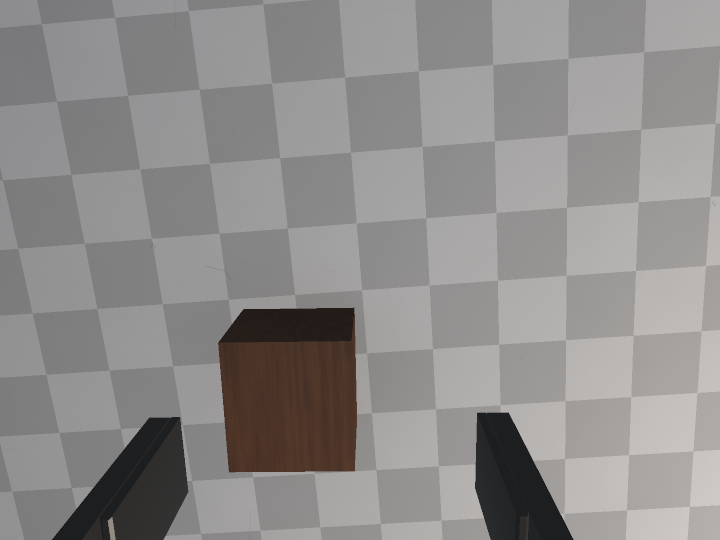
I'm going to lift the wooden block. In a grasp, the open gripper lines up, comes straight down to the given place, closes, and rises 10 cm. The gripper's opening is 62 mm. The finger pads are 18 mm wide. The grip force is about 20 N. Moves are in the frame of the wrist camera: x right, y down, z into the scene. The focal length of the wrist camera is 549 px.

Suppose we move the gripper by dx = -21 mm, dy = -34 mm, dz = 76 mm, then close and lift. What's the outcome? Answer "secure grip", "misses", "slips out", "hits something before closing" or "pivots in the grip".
misses
